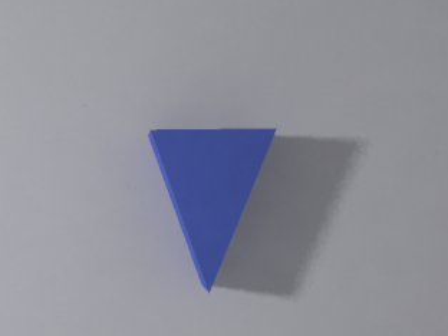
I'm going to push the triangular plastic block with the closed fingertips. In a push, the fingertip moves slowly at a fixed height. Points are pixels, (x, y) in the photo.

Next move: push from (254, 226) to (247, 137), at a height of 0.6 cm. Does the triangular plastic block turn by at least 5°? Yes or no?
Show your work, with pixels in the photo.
In the photo, it goes mostly up.
The center of mass is at (207, 186).
The push's line passes right of the center of mass.
Pushing up, right of the center of mass, turns it counterclockwise.
Answer: Yes
